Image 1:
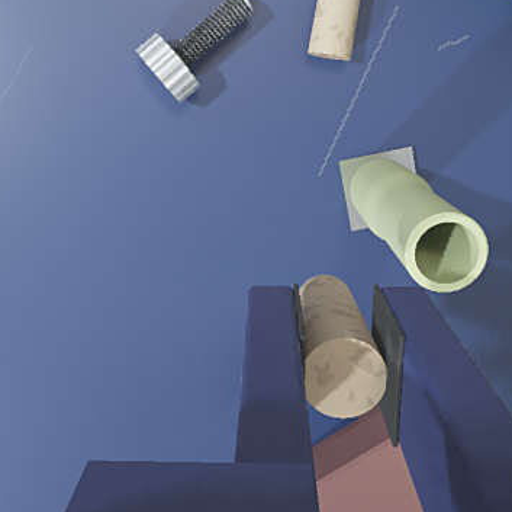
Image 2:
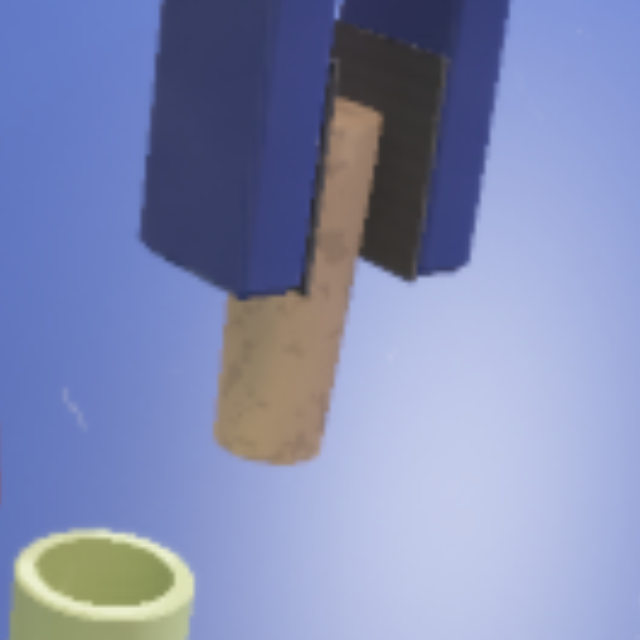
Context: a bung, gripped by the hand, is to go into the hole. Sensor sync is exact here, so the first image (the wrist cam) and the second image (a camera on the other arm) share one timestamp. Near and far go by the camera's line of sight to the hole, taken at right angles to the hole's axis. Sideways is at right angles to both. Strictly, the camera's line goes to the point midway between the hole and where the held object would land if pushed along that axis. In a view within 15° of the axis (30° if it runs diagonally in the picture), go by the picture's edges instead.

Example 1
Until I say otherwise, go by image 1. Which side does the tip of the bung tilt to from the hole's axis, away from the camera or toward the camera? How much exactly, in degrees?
0°

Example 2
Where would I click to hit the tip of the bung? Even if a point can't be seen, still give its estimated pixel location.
(324, 301)

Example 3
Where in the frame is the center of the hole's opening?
(446, 253)

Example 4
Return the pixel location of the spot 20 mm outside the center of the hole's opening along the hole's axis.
(477, 282)

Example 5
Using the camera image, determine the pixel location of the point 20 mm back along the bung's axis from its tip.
(334, 340)

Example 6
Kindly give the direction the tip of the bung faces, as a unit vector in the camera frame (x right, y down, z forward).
[0.04, -0.23, 0.97]

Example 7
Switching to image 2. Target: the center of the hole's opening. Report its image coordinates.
(104, 571)

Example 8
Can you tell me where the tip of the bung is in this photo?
(267, 441)

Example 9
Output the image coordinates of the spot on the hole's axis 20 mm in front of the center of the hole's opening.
(126, 371)

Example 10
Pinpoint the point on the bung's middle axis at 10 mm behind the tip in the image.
(280, 349)

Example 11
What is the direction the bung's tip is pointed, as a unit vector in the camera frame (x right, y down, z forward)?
[-0.09, 0.84, 0.53]

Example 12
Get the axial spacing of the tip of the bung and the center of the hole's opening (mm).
5.1 mm

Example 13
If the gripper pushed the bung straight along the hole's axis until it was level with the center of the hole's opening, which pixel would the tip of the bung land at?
(260, 486)

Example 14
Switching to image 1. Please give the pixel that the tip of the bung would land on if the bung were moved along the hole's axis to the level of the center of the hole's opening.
(322, 293)
